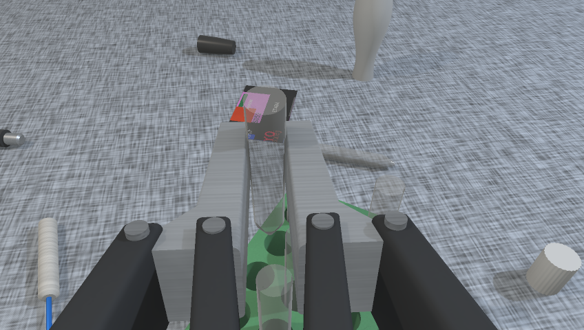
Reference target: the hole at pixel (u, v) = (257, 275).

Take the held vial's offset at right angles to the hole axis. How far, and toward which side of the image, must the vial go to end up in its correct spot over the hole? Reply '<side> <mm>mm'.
left 5.9mm

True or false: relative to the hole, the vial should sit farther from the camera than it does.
False

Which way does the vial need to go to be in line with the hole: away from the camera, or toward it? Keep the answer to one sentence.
It needs to go toward the camera.

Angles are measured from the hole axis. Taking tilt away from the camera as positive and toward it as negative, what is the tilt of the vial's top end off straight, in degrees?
-8.9°
